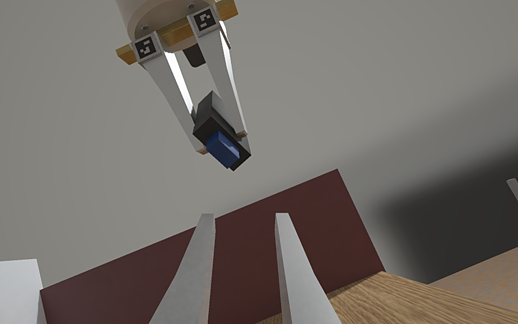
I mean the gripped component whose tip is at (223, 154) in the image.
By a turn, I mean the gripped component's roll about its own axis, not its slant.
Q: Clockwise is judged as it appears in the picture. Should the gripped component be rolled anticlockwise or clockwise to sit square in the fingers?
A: clockwise
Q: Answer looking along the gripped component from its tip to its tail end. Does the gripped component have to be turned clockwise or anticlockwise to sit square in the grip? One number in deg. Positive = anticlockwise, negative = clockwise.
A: -20
